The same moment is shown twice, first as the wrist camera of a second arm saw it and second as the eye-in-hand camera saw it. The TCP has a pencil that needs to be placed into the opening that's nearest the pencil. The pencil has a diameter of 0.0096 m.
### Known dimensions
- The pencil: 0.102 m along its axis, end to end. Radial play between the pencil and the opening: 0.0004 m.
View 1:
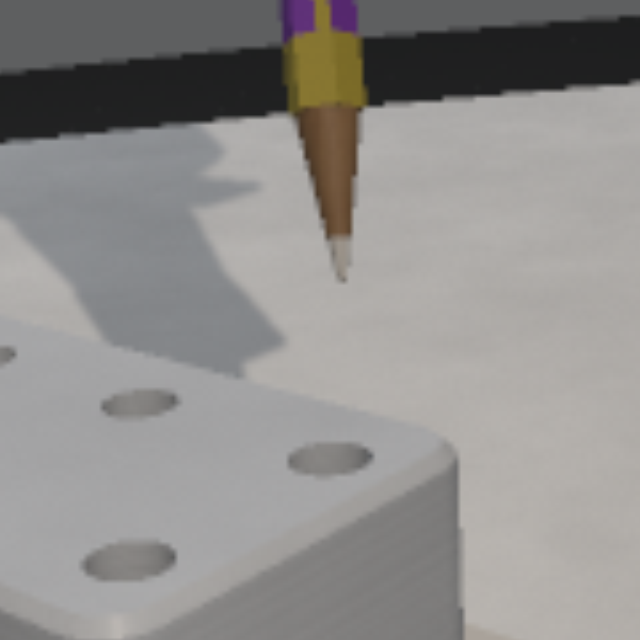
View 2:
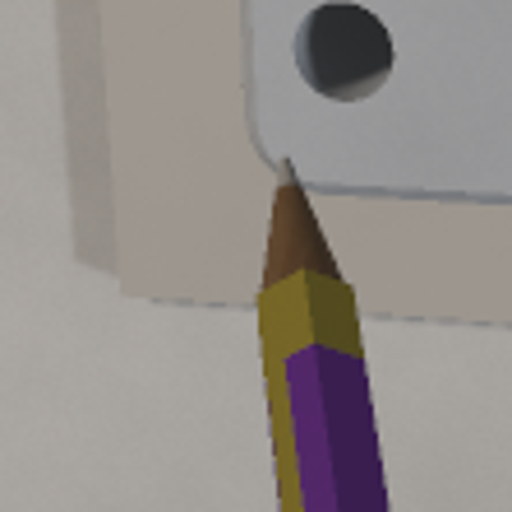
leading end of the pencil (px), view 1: (342, 281)
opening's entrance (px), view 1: (329, 458)
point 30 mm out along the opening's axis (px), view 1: (313, 223)
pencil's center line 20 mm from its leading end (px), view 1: (328, 120)
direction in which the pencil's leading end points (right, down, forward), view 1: [0.08, 0.99, -0.14]
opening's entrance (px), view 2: (343, 52)
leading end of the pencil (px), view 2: (284, 160)
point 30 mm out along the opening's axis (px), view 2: (259, 146)
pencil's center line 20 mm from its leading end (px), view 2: (304, 303)
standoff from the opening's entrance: 0.0217 m
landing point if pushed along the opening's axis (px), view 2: (342, 92)
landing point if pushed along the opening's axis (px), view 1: (352, 447)
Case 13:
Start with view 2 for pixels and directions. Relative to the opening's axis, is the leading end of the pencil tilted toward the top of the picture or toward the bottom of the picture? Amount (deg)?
19° up
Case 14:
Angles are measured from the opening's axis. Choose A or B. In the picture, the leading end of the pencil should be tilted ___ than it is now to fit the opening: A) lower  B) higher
A
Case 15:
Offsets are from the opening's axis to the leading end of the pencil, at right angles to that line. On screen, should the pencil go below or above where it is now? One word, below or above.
above
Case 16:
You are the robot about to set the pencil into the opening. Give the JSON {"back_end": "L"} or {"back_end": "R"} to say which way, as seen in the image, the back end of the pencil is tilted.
{"back_end": "R"}
